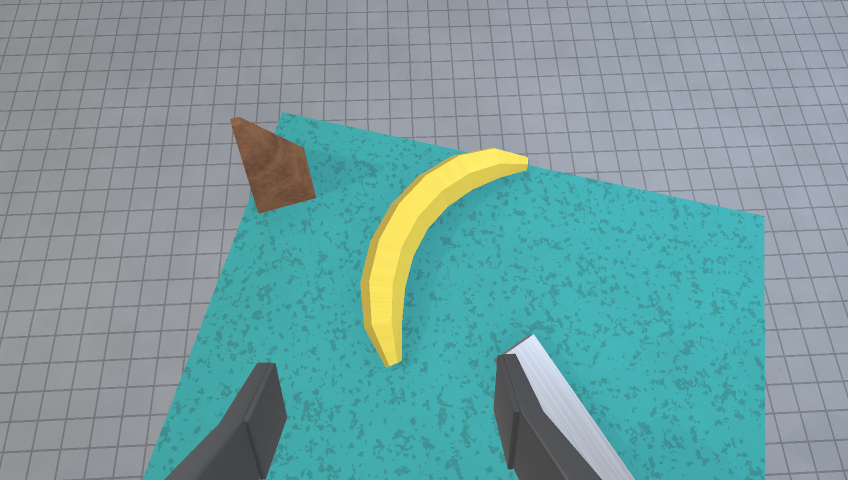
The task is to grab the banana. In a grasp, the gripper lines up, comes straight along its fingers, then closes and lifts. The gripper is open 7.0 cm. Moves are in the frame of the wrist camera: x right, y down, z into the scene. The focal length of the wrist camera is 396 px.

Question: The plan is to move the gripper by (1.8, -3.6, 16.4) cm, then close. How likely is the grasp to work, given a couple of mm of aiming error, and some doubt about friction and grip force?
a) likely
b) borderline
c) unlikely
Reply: c

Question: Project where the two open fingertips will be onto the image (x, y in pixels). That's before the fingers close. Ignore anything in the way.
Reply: (385, 257) and (479, 254)

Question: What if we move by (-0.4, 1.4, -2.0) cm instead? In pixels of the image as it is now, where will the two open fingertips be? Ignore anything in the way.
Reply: (243, 466) and (494, 456)

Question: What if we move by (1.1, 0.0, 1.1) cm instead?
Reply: (324, 378) and (520, 371)
